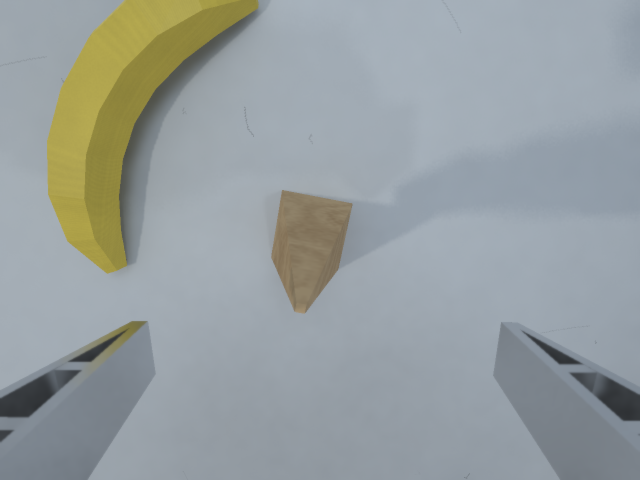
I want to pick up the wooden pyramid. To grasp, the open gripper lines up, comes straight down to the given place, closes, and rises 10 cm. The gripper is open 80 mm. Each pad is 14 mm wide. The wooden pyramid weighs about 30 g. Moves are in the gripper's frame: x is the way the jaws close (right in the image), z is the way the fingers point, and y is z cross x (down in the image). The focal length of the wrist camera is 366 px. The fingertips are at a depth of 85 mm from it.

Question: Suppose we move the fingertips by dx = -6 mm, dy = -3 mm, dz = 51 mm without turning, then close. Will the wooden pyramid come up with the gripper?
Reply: Yes.

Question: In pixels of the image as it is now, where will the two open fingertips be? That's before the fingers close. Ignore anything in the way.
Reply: (196, 260) and (416, 261)
